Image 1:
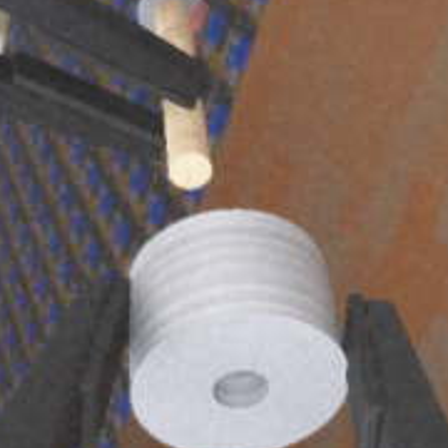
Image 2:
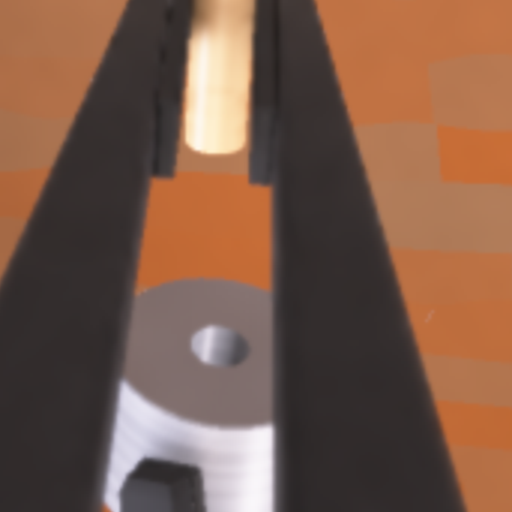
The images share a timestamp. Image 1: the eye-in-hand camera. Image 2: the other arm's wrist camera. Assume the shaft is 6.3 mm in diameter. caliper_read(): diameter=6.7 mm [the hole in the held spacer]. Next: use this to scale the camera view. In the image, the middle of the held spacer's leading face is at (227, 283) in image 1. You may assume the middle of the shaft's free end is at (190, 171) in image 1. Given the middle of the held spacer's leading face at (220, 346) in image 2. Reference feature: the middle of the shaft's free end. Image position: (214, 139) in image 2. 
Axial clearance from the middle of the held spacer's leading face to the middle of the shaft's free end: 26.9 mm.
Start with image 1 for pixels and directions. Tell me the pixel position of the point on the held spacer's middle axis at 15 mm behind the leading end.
(238, 373)

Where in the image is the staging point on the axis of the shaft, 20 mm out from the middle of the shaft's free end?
(200, 255)

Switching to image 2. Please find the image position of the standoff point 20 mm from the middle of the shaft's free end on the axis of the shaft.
(204, 303)

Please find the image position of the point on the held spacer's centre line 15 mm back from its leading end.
(204, 450)

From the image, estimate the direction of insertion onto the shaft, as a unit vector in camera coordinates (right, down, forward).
[0.06, -0.95, -0.31]

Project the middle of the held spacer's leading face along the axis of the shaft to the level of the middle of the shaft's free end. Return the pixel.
(235, 131)

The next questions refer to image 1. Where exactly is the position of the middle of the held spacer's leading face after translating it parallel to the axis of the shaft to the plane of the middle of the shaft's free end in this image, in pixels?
(210, 166)

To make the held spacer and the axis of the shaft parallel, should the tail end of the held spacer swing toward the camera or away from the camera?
Toward
